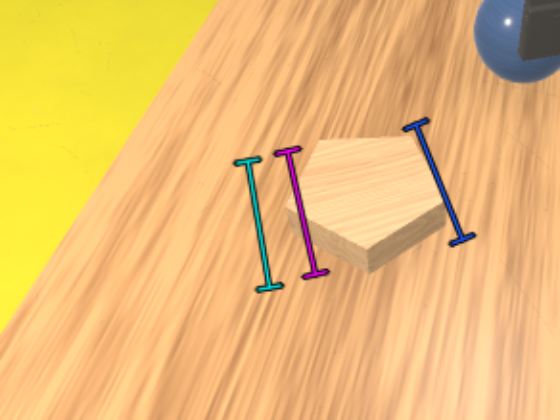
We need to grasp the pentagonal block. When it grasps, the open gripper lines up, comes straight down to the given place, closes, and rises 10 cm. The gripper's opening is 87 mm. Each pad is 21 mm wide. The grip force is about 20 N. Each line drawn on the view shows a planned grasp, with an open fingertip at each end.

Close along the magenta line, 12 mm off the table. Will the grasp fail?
Yes
